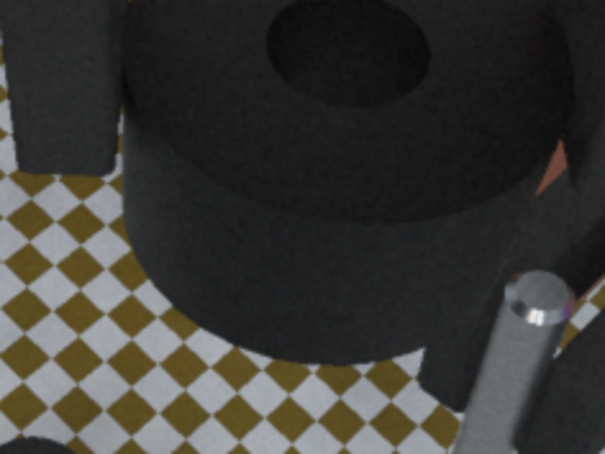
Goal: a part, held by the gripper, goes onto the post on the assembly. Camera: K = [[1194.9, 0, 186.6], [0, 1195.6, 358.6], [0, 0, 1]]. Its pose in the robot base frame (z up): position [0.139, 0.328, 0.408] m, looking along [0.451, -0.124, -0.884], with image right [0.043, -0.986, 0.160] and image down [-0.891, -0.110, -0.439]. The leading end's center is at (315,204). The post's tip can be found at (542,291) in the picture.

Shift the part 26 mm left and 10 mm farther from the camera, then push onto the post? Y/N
No. That move goes the wrong way. Swing the part's tail end 4° left, pivoting on its leading end. Move the part 26 mm right and 10 mm farther from the camera. Then guide it straight on.

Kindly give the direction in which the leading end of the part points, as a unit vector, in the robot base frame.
[-0.10, -0.12, -0.99]

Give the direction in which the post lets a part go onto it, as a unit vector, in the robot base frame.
[-0.14, -0.18, -0.97]

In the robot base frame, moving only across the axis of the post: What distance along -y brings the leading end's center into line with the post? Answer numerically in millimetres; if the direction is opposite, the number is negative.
28
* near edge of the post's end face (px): (538,310)
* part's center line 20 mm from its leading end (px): (345,62)
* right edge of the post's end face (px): (568,296)
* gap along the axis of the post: 18 mm
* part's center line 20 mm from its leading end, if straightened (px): (332,56)
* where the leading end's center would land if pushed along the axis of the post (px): (304,306)
